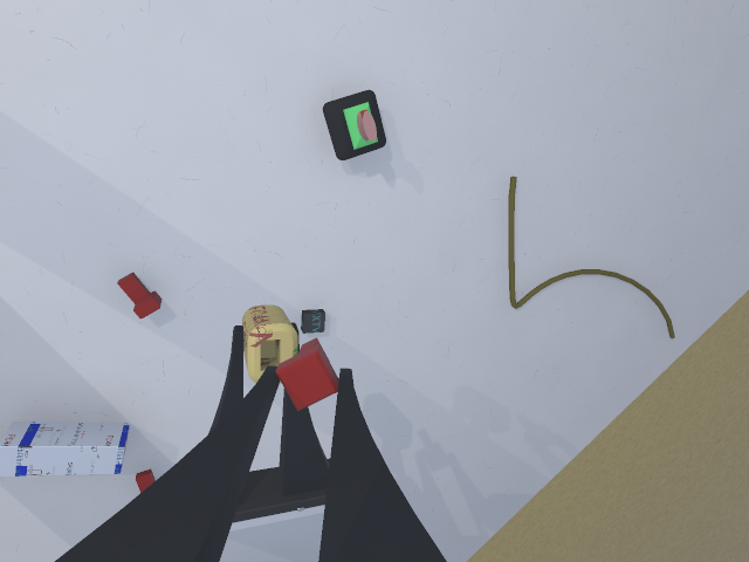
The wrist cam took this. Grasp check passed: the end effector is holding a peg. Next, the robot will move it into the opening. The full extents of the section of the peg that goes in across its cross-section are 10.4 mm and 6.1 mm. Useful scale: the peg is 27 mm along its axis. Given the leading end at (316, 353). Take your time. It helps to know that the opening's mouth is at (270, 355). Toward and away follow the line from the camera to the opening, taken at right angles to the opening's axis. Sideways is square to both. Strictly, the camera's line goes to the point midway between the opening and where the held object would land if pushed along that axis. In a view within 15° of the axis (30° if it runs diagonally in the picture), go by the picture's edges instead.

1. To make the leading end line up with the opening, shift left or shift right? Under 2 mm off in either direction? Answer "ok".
Left

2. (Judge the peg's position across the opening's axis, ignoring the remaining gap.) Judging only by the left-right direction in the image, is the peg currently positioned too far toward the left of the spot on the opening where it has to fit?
No

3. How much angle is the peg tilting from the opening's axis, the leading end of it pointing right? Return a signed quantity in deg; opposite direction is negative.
16.0

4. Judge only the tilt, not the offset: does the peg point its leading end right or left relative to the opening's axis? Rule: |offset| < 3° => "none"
Right

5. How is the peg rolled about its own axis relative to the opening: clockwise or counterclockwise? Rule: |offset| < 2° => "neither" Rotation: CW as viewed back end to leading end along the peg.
Counterclockwise

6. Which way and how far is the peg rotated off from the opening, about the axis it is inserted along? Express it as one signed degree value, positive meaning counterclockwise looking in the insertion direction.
+29.2°

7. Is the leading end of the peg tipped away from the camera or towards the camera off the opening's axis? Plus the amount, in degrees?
Away, 9.1°

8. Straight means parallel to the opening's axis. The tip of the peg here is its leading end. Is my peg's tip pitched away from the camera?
Yes.

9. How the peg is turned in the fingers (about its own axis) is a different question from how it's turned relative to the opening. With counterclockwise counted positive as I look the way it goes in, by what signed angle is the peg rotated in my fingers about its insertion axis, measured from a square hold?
29.2°

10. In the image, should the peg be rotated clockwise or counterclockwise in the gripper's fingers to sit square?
clockwise

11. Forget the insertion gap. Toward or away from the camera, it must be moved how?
Toward the camera

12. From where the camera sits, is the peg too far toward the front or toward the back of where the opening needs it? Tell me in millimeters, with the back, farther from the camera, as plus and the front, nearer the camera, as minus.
+6 mm

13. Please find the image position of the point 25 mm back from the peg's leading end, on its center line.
(308, 379)

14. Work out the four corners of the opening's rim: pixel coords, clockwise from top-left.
(260, 340), (280, 339), (280, 369), (260, 371)

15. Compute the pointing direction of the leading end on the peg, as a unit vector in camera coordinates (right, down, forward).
[-0.03, -0.16, 0.99]

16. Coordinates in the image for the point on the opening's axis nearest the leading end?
(271, 358)

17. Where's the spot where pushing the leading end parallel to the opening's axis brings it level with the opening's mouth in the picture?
(314, 350)

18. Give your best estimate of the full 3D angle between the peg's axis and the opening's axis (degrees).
18.3°
